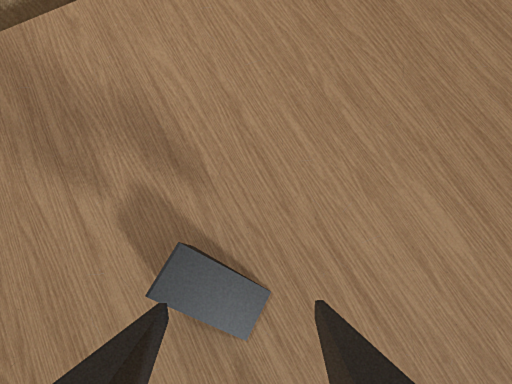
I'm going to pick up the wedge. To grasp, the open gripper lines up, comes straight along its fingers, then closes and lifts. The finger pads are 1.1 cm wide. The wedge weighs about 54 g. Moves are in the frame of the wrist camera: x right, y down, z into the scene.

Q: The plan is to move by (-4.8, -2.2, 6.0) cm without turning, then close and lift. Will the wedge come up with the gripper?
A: No.

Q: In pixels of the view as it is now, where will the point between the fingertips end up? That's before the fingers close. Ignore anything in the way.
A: (181, 246)

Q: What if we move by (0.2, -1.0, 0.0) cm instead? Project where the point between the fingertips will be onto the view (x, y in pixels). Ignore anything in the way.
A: (244, 291)

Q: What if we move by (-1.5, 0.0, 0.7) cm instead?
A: (214, 304)
